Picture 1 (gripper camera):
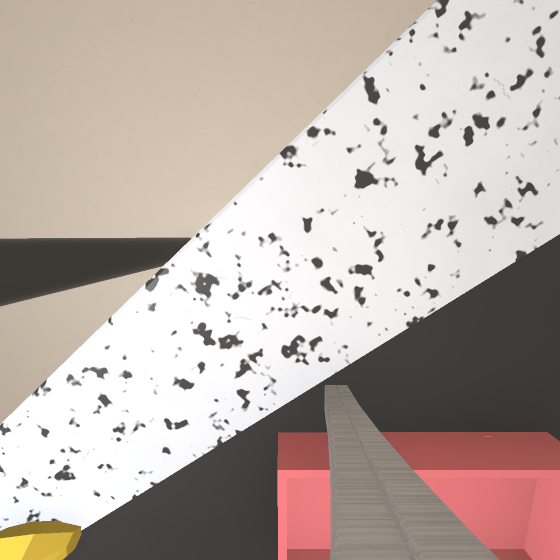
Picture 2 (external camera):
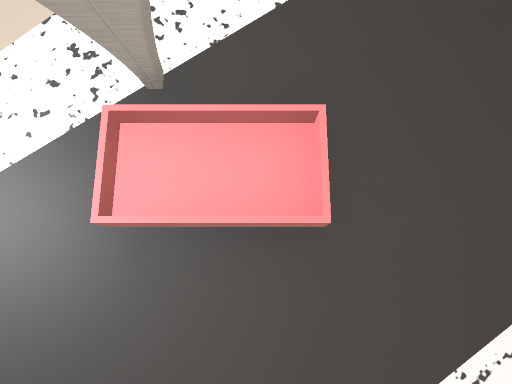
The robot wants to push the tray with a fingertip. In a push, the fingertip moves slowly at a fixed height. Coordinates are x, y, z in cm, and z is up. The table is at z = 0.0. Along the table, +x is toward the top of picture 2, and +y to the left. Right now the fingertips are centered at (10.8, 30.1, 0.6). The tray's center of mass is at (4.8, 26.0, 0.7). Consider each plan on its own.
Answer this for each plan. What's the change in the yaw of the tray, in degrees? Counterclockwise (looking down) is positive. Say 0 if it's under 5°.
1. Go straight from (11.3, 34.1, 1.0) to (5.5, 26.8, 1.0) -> 12
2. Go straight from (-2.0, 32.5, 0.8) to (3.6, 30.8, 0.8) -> -19
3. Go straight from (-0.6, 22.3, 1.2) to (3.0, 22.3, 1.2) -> 15
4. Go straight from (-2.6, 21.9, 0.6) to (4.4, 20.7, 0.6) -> 26
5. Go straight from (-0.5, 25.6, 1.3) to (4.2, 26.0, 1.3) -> 0
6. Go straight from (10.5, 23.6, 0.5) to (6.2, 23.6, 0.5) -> -16
